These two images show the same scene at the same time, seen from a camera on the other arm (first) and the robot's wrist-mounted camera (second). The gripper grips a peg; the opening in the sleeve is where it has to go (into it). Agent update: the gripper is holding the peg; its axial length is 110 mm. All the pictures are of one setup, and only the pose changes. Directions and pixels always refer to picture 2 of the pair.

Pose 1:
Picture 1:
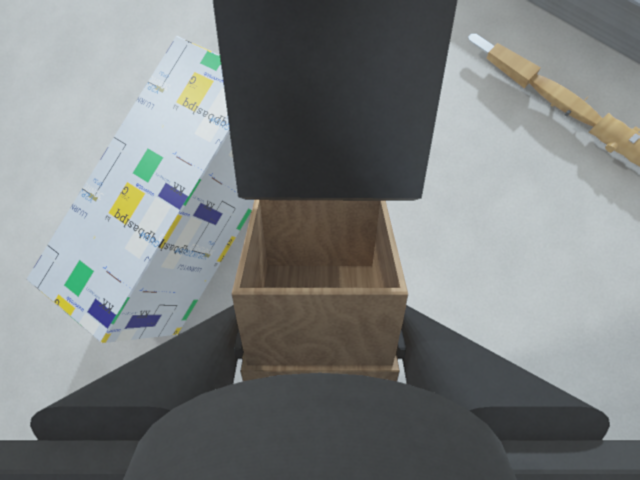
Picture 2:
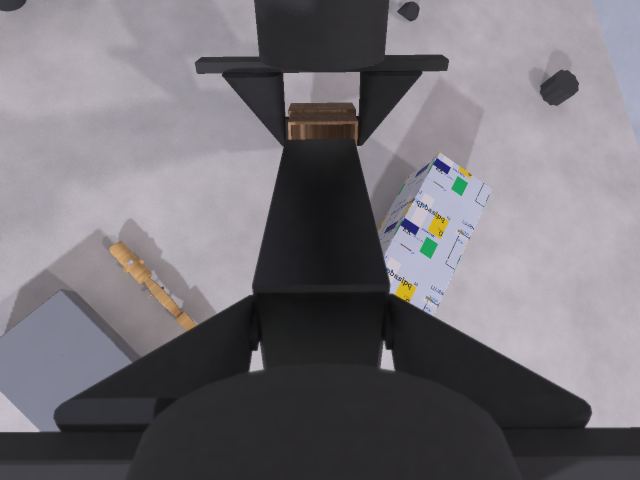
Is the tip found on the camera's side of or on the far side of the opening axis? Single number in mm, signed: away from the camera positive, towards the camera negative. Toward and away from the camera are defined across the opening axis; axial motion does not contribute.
+2.3
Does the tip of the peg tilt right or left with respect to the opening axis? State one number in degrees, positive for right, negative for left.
+1
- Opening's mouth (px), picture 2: (323, 156)
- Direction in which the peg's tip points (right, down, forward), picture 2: [0.00, -0.55, 0.84]

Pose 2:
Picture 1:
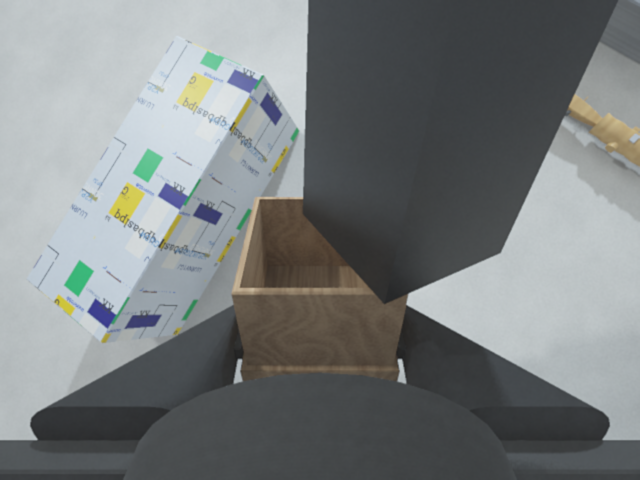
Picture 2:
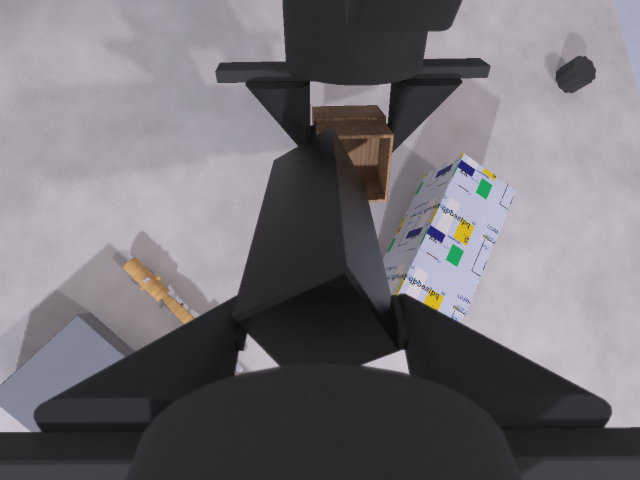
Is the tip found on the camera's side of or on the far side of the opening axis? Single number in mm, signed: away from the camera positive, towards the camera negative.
-5.5
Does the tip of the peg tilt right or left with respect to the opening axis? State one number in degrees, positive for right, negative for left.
+3
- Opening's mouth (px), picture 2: (355, 171)
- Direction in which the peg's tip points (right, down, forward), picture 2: [0.00, -0.55, 0.84]

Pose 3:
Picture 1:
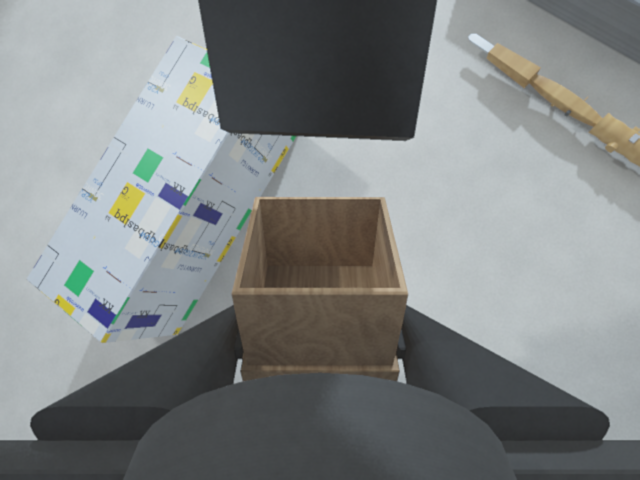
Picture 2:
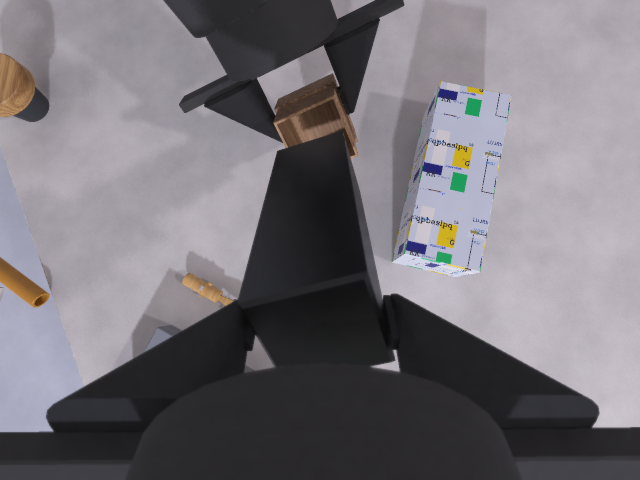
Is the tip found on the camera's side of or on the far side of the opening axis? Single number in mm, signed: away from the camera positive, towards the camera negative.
+5.9
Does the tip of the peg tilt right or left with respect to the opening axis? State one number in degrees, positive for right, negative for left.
0
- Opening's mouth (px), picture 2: (317, 139)
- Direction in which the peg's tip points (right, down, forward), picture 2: [0.00, -0.55, 0.84]

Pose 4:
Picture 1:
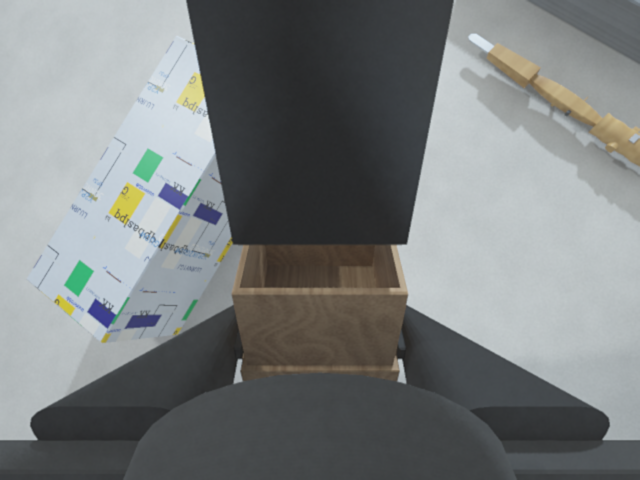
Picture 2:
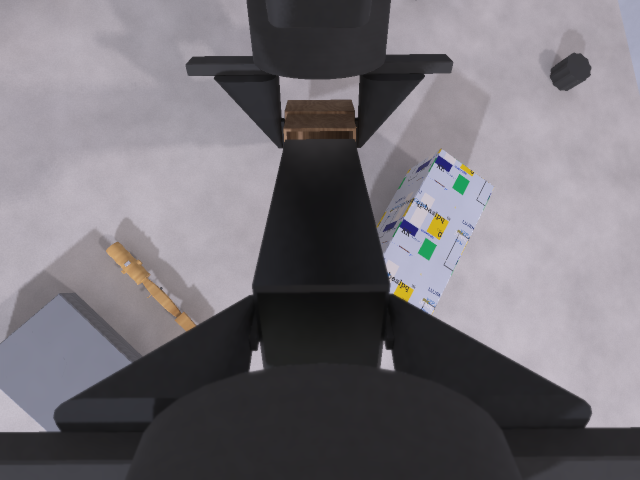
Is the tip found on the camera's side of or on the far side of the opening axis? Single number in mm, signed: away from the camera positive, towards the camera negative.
0.0
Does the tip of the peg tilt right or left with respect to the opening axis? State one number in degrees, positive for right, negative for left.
0
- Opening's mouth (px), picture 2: (320, 162)
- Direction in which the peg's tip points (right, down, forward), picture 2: [0.00, -0.55, 0.84]
